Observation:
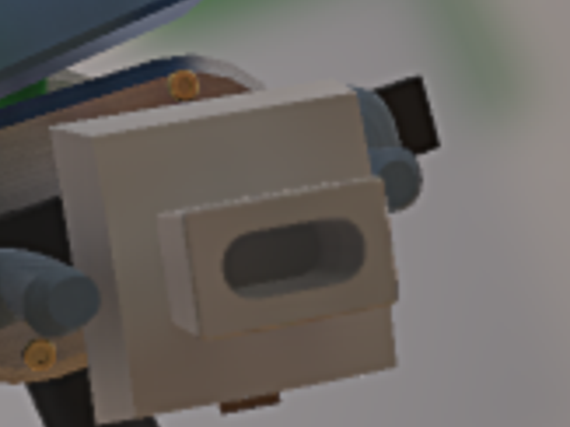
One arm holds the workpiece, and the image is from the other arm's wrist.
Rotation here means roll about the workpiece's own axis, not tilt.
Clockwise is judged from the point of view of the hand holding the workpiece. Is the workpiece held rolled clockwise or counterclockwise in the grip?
counterclockwise
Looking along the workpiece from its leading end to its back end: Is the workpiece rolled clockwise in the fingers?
yes
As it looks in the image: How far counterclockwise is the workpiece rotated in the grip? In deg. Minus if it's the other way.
-9
